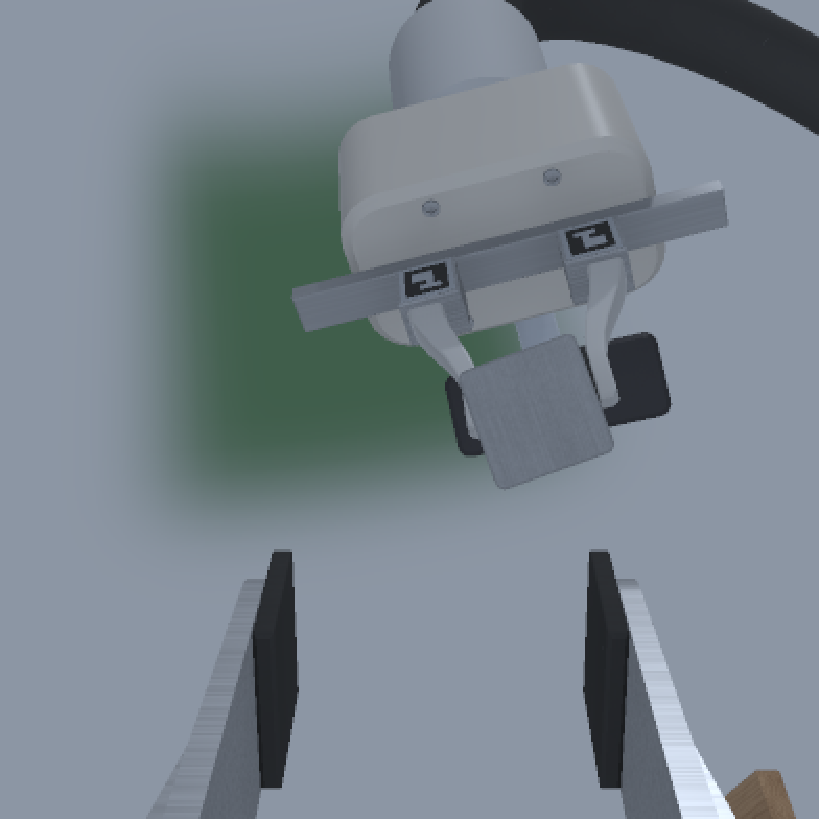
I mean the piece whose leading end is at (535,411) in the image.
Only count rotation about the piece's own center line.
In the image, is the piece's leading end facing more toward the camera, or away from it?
Toward

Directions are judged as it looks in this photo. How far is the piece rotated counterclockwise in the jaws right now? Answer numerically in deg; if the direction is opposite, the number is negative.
6

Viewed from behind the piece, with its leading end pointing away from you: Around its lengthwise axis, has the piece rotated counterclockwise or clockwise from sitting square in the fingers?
Clockwise
